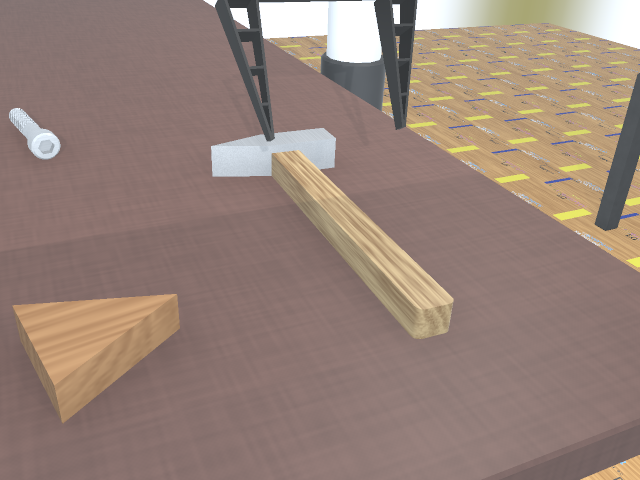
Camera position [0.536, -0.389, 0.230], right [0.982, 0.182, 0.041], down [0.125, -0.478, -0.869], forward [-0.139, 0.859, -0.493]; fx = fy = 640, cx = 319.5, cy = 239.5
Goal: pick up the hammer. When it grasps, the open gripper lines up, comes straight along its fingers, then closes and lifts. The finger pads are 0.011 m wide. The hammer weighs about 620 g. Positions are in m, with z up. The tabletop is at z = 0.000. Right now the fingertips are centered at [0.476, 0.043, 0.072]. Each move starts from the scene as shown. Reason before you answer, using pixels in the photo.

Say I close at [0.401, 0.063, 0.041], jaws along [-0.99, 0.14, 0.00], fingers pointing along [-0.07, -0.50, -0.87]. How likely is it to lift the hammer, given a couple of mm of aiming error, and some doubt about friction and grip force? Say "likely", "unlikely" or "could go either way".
Open fingertips: [189, 142] and [303, 162]
Their height above the table: 0.041 m
Way in: clear.
Between the pads: nothing. They close 0.028 m to the side of it.
Answer: unlikely

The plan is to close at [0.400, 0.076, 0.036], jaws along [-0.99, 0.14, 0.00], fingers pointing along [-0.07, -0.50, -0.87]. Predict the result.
Open fingertips: [194, 143] and [304, 162]
Their height above the table: 0.036 m
Way in: clear.
Between the pads: nothing. They close 0.014 m short of it.
Answer: The fingers miss it, and close on air.

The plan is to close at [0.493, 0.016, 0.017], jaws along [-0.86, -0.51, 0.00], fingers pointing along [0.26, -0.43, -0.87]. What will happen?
Open fingertips: [285, 230] and [410, 212]
Their height above the table: 0.017 m
Way in: clear.
The fingers overlap it by 0.008 m from their tips.
Width at the pads: 0.025 m
Once gripped, the pads press on it head-on.
Weight: about 620 g
Center of mass: [290, 160]
That's more twist than the pads can resist.
Answer: It swings in the fingers, since they grip too far from its center of mass.

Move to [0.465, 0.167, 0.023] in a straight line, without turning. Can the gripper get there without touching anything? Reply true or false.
Path of the gripper's tip: [338, 134] to [344, 137]
Height above the table: 0.072 m to 0.023 m
After 0.114 m, a finger hits the hammer at [288, 142].
Answer: false

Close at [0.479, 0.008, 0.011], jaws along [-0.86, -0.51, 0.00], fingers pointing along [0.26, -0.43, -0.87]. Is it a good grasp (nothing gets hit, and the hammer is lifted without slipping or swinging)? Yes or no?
Open fingertips: [263, 240] and [390, 221]
Their height above the table: 0.011 m
Way in: clear.
The fingers overlap it by 0.014 m from their tips.
Width at the pads: 0.025 m
Once gripped, the pads press on it head-on.
Weight: about 620 g
Center of mass: [290, 160]
That's more twist than the pads can resist.
Answer: No
